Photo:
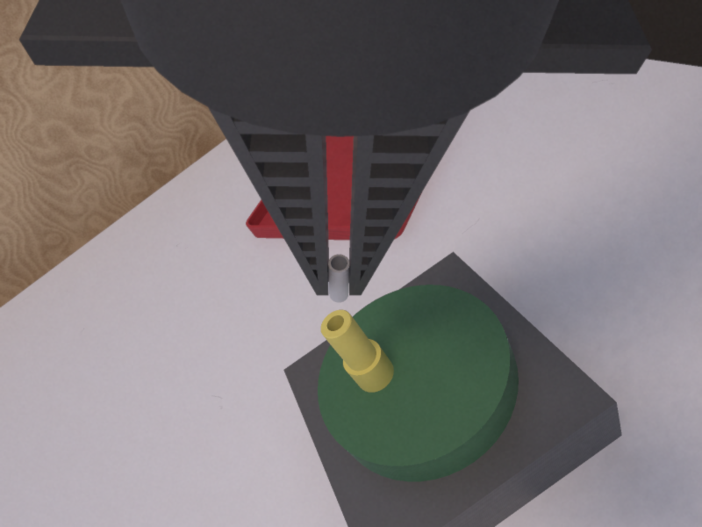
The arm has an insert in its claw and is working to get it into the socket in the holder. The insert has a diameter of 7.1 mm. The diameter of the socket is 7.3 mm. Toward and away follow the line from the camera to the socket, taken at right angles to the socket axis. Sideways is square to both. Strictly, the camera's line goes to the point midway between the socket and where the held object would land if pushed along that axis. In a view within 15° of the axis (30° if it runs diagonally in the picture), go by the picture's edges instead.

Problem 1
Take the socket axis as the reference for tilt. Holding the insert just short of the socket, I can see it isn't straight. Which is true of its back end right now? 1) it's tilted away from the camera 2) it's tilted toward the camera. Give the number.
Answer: 2

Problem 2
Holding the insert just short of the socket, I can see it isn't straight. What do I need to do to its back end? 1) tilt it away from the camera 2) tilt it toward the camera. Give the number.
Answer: 1

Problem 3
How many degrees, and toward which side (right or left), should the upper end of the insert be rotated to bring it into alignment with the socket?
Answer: 14° to the left

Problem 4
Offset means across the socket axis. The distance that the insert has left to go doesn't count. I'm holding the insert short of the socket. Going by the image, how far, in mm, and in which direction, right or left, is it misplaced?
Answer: 7.7 mm, right
